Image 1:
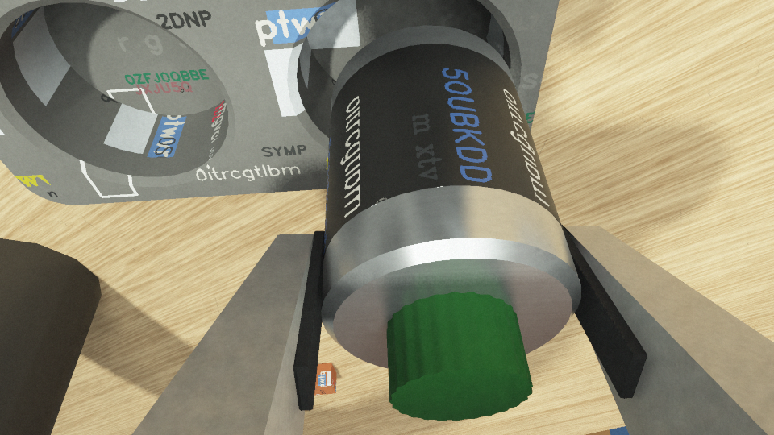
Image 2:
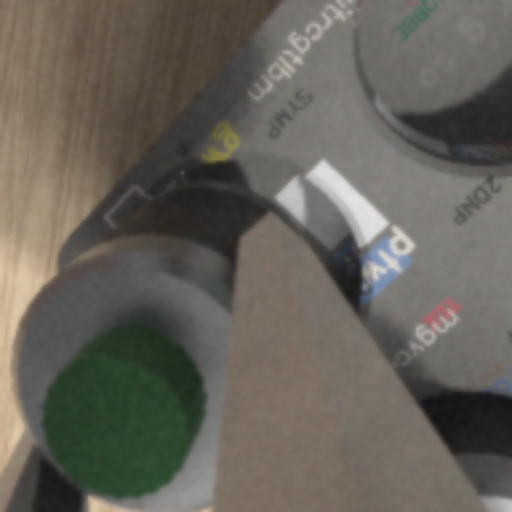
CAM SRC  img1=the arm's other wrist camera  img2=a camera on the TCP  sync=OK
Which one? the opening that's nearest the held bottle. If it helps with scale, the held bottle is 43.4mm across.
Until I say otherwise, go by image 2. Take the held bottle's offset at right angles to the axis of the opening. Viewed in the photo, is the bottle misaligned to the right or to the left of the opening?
Left

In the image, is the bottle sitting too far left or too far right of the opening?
Left
